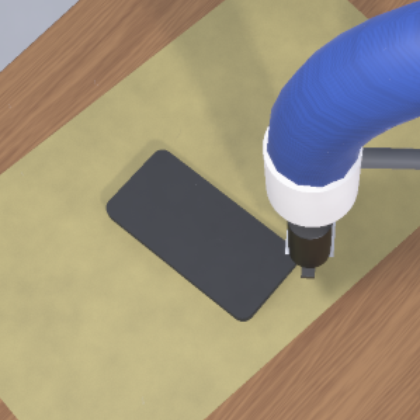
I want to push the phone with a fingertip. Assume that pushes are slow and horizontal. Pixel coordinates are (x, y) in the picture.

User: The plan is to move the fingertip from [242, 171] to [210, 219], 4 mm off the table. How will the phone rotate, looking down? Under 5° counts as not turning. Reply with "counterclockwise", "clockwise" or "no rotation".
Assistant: no rotation
